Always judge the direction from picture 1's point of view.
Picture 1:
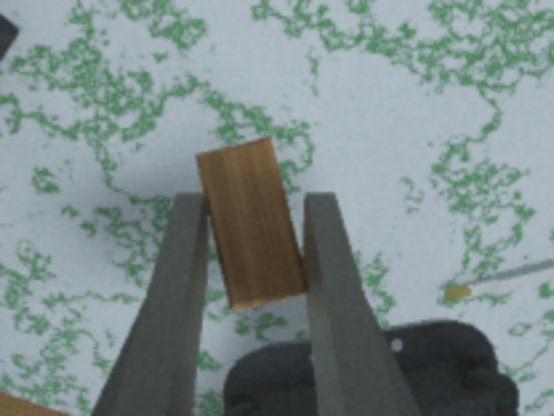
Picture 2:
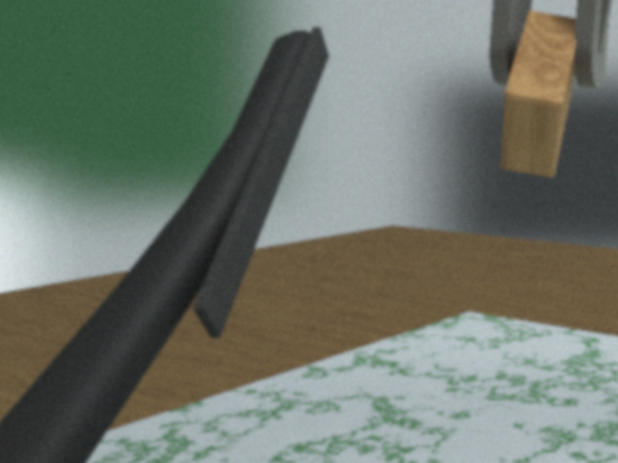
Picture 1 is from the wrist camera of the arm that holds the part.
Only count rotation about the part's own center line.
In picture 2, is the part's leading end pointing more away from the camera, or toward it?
Toward

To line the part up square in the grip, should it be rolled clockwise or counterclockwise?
Clockwise
